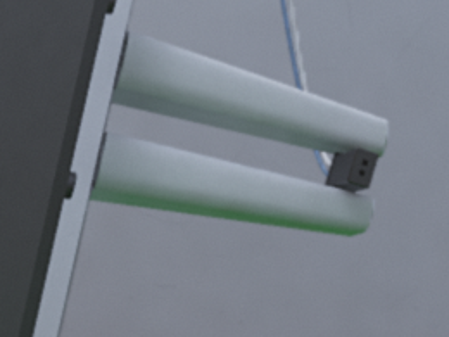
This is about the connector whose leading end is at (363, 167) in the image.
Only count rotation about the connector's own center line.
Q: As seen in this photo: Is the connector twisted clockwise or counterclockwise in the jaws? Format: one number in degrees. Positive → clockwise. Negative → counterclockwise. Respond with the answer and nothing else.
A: 5.1

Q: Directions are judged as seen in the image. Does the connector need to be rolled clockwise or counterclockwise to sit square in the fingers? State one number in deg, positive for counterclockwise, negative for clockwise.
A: 5.1

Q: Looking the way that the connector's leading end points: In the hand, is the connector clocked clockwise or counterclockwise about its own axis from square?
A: Counterclockwise
